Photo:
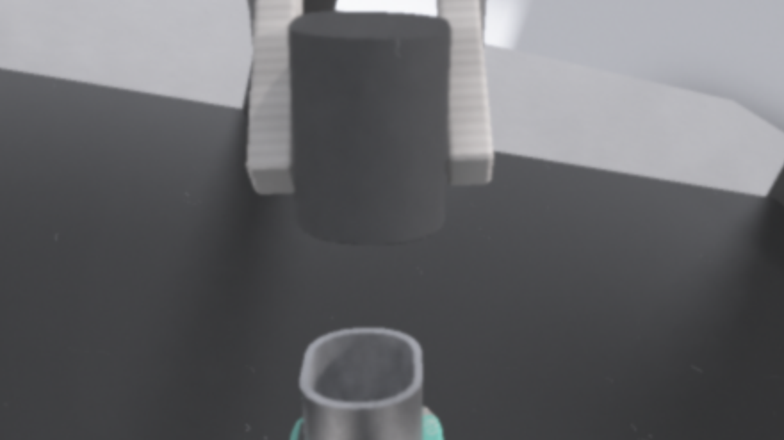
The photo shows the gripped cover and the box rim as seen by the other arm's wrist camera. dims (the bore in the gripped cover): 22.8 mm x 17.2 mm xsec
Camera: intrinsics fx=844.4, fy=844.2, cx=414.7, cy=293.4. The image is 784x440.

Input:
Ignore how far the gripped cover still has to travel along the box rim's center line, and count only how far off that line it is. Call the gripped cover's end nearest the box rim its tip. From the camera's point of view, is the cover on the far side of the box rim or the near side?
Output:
The far side
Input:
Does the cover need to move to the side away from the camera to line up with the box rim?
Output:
No
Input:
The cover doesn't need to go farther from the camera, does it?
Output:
No, it doesn't.
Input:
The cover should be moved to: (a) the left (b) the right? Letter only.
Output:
a
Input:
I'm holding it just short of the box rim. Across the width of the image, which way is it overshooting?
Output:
To the right.
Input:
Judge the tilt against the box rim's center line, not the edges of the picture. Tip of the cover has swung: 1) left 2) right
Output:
1
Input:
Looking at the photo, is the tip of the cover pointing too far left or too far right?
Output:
It's pointing too far left.
